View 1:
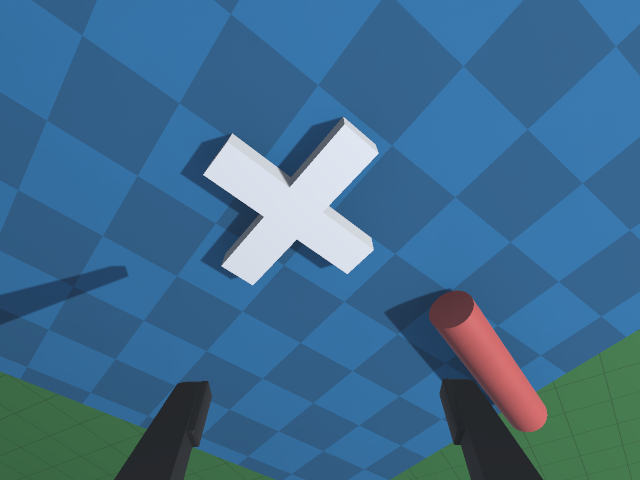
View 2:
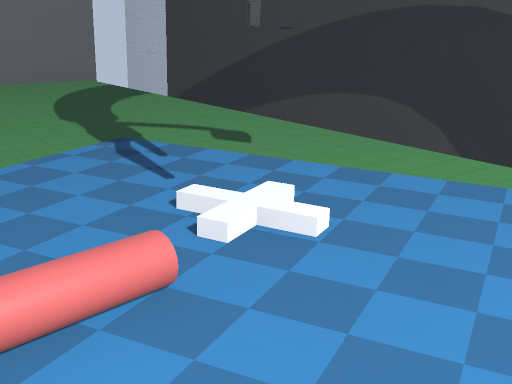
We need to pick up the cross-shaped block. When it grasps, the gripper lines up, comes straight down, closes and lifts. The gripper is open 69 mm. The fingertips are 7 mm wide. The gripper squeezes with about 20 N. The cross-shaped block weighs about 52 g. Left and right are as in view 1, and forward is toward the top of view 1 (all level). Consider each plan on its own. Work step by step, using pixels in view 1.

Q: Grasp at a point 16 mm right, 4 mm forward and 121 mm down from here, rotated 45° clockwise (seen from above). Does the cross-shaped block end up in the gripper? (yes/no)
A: Open fingertips: (306, 154) and (392, 233)
Their height above the table: 8 mm
Way in: clear.
The fingers overlap it by 5 mm from their tips.
Width at the pads: 23 mm
Once gripped, the pads press on it about 10° from head-on.
Weight: about 52 g
Center of mass: (293, 208), 29 mm horizontally from the middle of where it's gripped
The pads can hold that.
Answer: yes

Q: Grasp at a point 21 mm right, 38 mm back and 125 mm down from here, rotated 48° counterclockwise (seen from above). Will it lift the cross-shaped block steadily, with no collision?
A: Open fingertips: (319, 287) and (398, 217)
Their height above the table: 5 mm
Way in: clear.
The fingers overlap it by 9 mm from their tips.
Width at the pads: 22 mm
Once gripped, the pads press on it head-on.
Weight: about 52 g
Center of mass: (293, 208), 49 mm horizontally from the middle of where it's gripped
The pads can hold that.
Answer: Yes.

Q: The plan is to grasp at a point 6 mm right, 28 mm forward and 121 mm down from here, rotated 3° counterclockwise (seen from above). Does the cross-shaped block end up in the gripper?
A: Open fingertips: (268, 157) and (401, 149)
Their height above the table: 8 mm
Way in: a finger hits the cross-shaped block at (261, 166).
Answer: No

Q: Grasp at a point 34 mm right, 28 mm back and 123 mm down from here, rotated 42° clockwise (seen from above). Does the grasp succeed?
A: Open fingertips: (336, 208) and (418, 272)
Their height above the table: 6 mm
Way in: a finger hits the cross-shaped block at (323, 210).
Answer: No

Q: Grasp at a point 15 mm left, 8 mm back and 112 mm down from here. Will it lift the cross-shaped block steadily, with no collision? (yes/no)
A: Open fingertips: (232, 224) and (358, 222)
Their height above the table: 17 mm
Way in: clear.
Between the pads: nothing. They close 4 mm short of it.
Answer: no

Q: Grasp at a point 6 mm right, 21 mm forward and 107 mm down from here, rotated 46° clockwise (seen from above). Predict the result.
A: Open fingertips: (283, 130) and (380, 221)
Their height above the table: 23 mm
Way in: clear.
Between the pads: nothing. They close 10 mm short of it.
Answer: The fingers miss it, and close on air.

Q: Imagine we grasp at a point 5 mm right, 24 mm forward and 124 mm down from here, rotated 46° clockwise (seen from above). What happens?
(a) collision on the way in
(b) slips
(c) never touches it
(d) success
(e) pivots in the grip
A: Open fingertips: (283, 112) and (375, 200)
Their height above the table: 6 mm
Way in: clear.
The fingers overlap it by 8 mm from their tips.
Width at the pads: 23 mm
Once gripped, the pads press on it about 5° from head-on.
Weight: about 52 g
Center of mass: (293, 208), 36 mm horizontally from the middle of where it's gripped
The pads can hold that.
Answer: d
